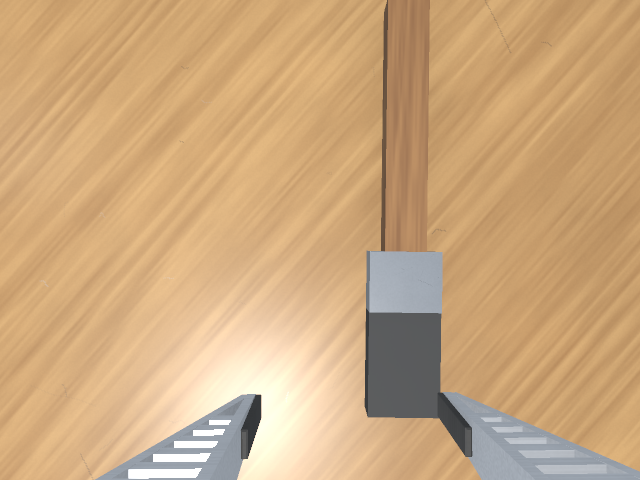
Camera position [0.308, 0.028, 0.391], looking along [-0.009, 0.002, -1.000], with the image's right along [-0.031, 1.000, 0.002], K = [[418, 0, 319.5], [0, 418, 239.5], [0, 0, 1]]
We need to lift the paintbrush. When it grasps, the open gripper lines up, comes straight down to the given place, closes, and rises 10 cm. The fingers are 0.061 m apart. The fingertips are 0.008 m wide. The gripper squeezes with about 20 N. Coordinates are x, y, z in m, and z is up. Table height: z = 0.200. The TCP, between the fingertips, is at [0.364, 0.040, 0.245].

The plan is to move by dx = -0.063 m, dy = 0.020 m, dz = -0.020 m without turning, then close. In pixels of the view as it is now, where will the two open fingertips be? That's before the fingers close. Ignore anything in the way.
[322, 229] and [476, 228]

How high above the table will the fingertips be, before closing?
0.026 m

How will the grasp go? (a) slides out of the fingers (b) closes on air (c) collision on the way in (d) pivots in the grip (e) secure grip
b

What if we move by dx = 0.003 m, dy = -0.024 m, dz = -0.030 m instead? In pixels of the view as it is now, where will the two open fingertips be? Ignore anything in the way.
[214, 382] and [359, 381]

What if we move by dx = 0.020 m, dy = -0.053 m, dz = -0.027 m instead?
[139, 424] and [288, 422]
